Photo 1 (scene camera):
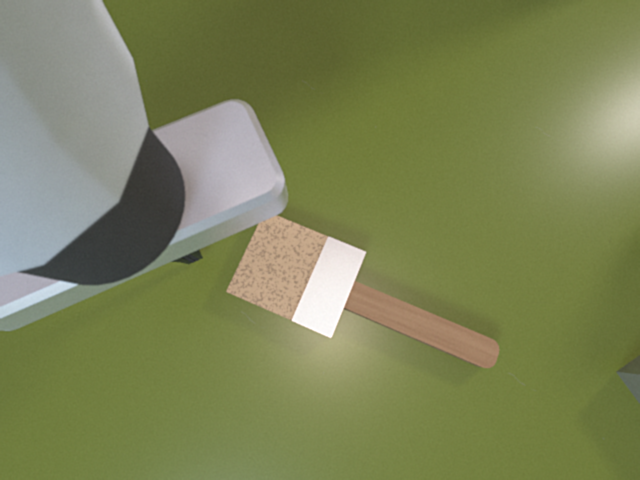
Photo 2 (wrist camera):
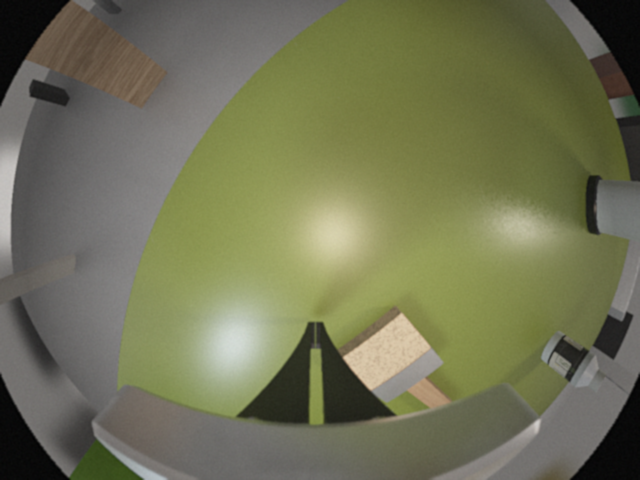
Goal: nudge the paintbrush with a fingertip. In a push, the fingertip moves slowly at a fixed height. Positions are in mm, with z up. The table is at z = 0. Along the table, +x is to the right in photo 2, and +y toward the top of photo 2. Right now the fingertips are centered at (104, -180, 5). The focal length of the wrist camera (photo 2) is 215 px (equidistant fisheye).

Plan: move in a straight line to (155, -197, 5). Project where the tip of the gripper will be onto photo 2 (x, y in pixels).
(388, 339)

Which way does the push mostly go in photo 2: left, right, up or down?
right

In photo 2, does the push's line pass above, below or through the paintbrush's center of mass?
Above it

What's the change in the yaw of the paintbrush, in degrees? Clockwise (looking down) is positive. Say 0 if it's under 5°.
8
